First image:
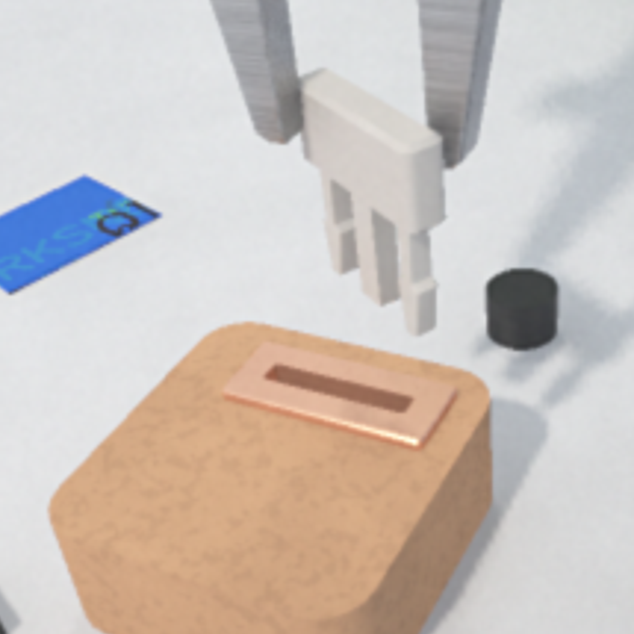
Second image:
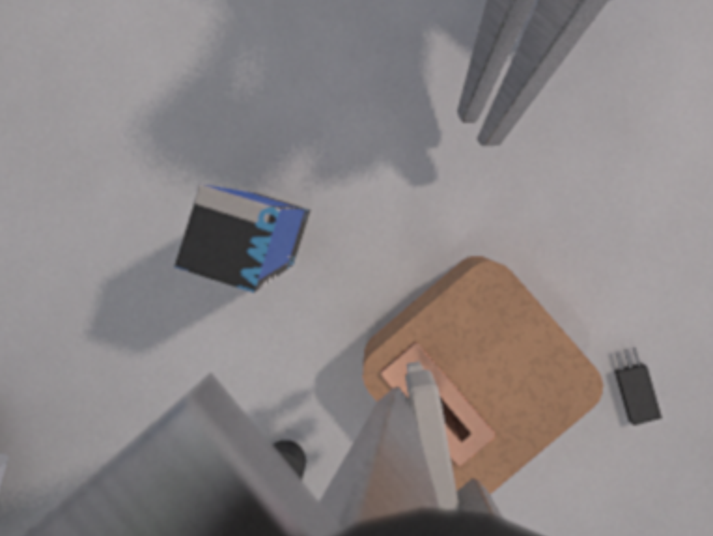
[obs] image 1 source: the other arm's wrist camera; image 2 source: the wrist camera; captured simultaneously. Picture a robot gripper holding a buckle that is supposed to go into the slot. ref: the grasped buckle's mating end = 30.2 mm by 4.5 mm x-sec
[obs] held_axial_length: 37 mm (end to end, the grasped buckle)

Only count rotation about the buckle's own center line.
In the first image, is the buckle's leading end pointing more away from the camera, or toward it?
away
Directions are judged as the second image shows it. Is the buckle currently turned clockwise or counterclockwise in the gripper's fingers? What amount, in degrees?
clockwise, 31 degrees
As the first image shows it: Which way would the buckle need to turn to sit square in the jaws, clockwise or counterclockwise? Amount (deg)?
counterclockwise, 31 degrees
